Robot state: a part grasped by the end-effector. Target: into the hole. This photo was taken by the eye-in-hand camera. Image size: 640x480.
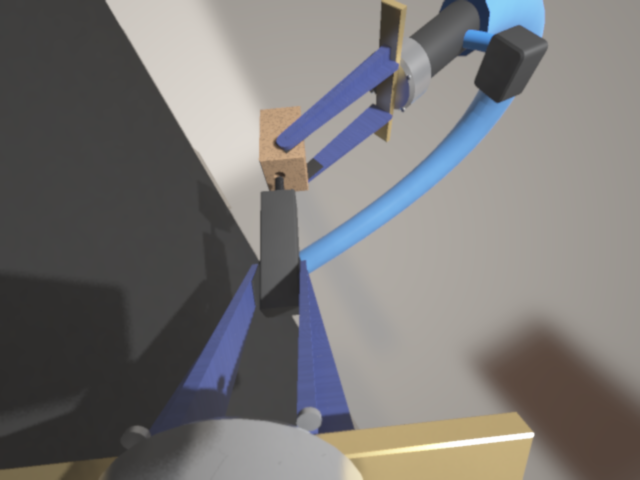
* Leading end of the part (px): [279, 179]
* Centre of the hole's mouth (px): [279, 175]
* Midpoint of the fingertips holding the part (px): [281, 269]
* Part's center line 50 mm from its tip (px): [280, 231]
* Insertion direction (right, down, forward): [-0.09, -0.88, 0.47]
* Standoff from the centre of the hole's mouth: 7.2 mm
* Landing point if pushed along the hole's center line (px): [279, 172]

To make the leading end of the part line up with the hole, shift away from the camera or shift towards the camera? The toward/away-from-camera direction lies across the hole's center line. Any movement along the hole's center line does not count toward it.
Away

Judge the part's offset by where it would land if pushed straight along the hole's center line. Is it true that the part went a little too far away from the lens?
No
